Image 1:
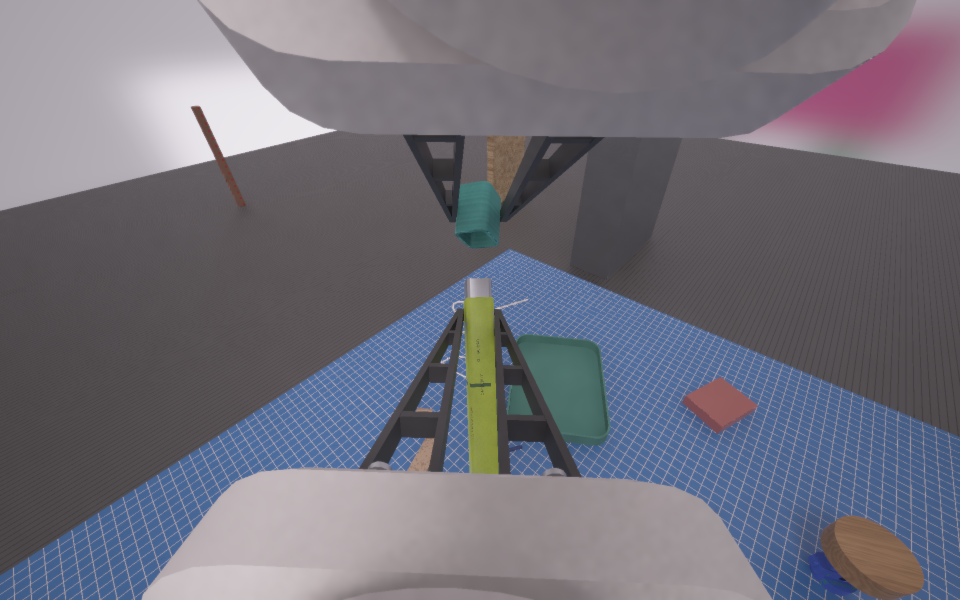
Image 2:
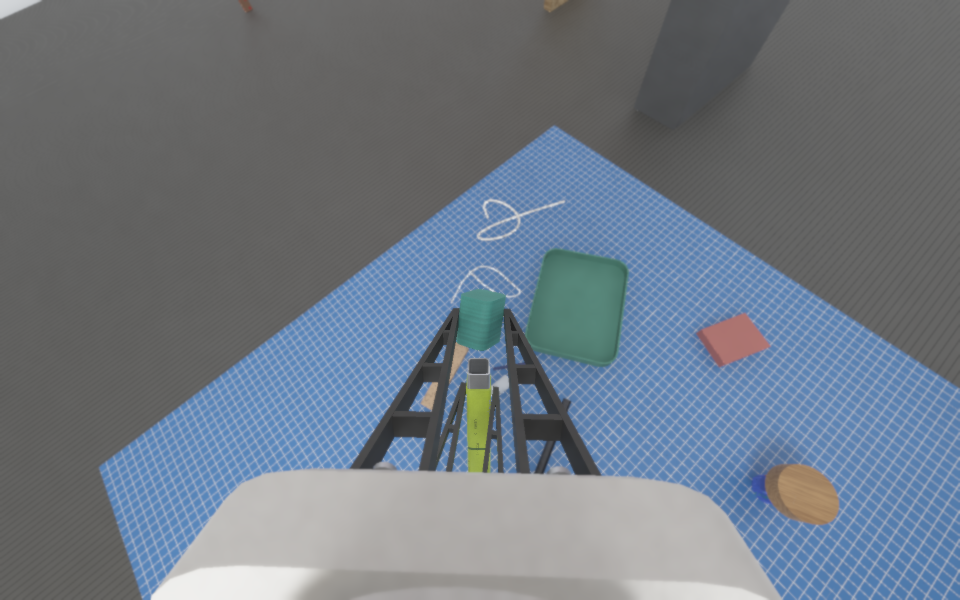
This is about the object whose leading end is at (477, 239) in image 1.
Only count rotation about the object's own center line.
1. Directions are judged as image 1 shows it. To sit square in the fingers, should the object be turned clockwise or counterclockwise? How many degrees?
27 degrees clockwise
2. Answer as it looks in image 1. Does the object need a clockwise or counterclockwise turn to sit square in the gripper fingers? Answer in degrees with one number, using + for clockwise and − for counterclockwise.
27
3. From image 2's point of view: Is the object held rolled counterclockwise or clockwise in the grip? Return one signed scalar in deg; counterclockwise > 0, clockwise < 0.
-27
